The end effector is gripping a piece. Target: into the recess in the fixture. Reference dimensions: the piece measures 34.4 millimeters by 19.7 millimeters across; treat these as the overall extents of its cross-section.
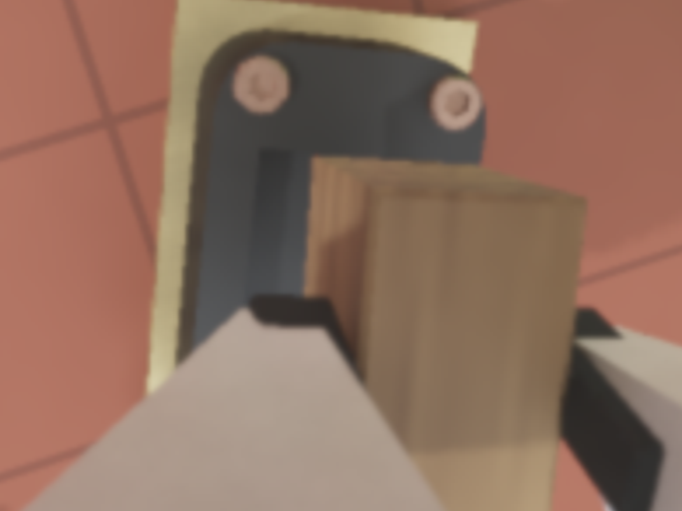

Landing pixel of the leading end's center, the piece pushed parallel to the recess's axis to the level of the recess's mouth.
(353,264)

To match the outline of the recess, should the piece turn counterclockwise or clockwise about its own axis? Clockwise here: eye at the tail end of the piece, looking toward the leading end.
Clockwise

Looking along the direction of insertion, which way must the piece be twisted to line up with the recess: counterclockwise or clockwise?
clockwise

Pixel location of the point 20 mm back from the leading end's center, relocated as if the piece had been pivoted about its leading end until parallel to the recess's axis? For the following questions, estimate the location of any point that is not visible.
(432,361)

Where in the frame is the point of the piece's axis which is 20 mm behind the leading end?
(421,339)

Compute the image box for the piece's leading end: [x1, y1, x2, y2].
[300, 162, 467, 429]

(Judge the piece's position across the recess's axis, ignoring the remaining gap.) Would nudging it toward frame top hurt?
Yes

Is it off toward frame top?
Yes

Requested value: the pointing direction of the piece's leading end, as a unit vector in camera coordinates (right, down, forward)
[-0.12, -0.21, 0.97]

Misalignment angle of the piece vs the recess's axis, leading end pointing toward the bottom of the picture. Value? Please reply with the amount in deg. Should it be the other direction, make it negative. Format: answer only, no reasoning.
7

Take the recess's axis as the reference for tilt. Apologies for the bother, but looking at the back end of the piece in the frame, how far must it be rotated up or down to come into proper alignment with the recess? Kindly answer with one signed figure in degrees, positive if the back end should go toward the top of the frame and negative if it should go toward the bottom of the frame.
-7°

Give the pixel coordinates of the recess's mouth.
(333,297)

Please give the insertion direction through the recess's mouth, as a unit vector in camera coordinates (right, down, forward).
[-0.18, -0.32, 0.93]

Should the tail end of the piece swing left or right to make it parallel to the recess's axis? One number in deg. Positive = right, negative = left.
4

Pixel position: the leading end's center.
(382,300)

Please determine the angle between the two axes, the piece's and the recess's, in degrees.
8
